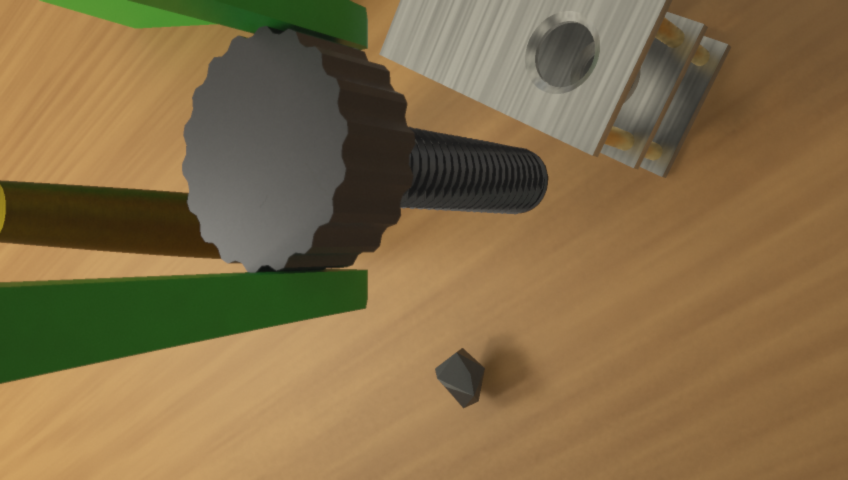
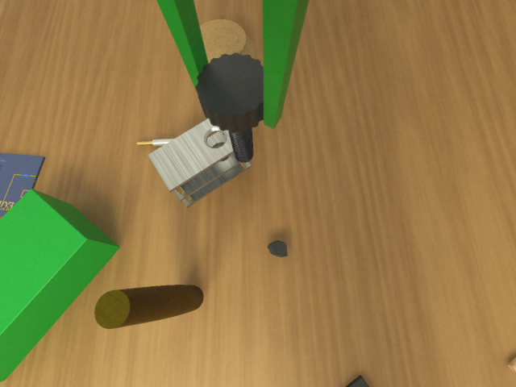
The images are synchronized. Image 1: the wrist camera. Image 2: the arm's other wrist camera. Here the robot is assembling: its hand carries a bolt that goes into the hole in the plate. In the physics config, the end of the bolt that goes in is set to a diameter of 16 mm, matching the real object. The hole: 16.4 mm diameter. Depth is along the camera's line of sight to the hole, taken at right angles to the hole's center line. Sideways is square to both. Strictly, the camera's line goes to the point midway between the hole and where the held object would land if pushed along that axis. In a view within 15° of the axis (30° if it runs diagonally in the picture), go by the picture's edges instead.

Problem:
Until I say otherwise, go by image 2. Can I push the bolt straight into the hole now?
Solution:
No. Swing the bolt's back end 2.0 degrees away from the viewer, pivoting on its tip. Shift the bolt 18.2 mm to the left and 27.4 mm away from the viewer. Then slide it straight in.

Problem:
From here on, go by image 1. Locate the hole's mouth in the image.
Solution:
(561, 52)

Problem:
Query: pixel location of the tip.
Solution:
(520, 181)

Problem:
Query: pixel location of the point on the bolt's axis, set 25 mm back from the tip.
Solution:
(461, 174)

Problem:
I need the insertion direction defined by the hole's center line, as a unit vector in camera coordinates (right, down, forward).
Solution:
[0.60, 0.05, 0.80]

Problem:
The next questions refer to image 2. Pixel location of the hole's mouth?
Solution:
(215, 137)

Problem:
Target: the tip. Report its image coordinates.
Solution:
(243, 154)

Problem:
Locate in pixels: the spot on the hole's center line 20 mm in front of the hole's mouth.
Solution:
(210, 124)

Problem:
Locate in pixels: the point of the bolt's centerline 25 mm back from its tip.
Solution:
(241, 138)

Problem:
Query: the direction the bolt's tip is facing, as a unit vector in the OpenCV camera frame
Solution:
[0.02, 0.28, 0.96]

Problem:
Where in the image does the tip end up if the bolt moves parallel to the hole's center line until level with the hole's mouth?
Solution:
(245, 159)

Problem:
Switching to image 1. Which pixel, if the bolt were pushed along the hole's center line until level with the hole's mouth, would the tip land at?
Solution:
(538, 185)

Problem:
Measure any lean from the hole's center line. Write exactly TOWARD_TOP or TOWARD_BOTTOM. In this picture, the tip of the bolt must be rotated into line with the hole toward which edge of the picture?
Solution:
TOWARD_BOTTOM

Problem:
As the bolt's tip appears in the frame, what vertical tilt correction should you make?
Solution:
Tip tilted down
